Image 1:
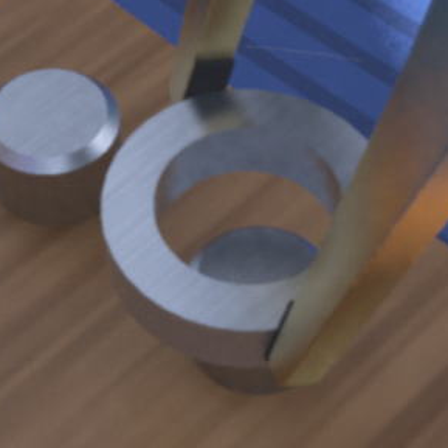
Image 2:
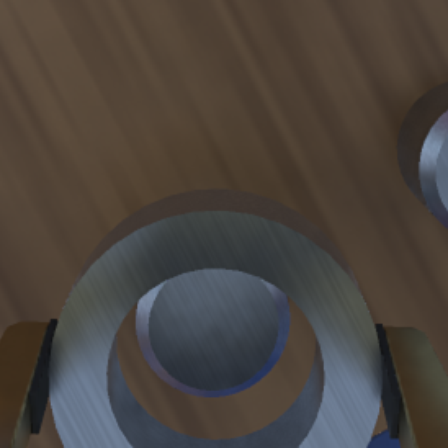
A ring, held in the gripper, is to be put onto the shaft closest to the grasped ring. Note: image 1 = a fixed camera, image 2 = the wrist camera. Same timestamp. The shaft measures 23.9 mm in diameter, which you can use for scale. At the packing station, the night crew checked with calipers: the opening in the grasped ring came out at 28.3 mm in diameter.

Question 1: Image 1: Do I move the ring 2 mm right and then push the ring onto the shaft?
Not yet. Swing the ring's tail end 2.7 degrees to the far side, pivoting on its leading end. Then make that move, and push it straight on.
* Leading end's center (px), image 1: (247,245)
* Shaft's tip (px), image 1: (259,277)
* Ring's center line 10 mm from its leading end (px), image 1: (248,207)
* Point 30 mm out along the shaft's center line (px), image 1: (260,157)
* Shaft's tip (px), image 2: (213,325)
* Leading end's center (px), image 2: (216,340)
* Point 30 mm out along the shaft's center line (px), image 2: (223,429)
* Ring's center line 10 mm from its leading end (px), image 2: (215,373)
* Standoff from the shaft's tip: 10 mm
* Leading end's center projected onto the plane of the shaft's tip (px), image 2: (213,313)
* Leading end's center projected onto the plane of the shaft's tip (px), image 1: (247,281)
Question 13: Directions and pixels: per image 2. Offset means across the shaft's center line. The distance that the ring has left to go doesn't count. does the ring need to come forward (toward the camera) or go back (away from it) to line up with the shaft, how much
back, 2 mm
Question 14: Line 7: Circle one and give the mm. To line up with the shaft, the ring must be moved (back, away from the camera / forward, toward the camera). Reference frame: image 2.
Back, away from the camera, 2 mm
